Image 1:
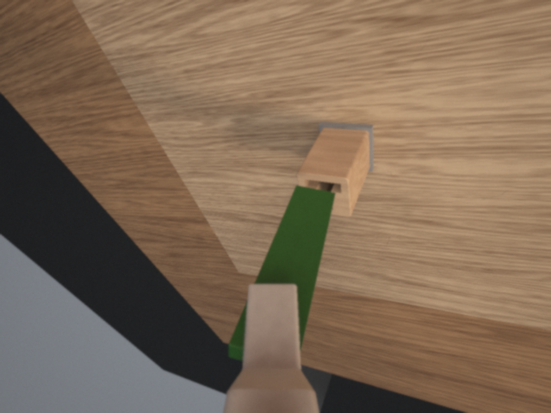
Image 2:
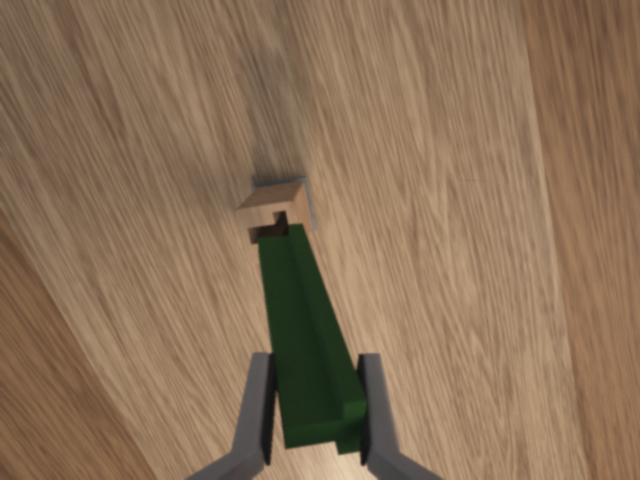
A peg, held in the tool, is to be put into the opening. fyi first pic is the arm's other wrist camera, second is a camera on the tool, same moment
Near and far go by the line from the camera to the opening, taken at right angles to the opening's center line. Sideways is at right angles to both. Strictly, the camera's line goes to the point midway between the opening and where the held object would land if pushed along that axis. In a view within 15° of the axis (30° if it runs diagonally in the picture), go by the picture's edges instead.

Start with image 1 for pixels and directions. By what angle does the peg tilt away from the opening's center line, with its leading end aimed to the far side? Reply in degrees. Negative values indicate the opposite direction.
18
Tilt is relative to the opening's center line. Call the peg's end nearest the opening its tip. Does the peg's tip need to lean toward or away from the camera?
It needs to lean toward the camera.
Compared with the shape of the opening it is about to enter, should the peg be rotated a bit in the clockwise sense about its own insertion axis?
No
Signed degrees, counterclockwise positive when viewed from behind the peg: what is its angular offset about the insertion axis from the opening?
-12
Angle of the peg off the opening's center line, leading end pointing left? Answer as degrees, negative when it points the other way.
5
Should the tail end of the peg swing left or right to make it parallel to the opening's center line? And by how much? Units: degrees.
5° left
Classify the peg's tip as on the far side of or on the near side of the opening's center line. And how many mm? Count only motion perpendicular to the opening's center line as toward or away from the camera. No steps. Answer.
7 mm to the near side
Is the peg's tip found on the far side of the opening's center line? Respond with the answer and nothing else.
No
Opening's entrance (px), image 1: (323, 195)
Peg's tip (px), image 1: (313, 205)
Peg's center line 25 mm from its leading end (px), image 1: (304, 234)
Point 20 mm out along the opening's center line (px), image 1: (311, 221)
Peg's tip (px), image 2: (280, 243)
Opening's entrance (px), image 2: (269, 233)
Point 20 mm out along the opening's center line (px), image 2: (260, 248)
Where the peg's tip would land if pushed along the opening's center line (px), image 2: (285, 232)
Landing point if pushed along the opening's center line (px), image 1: (323, 184)
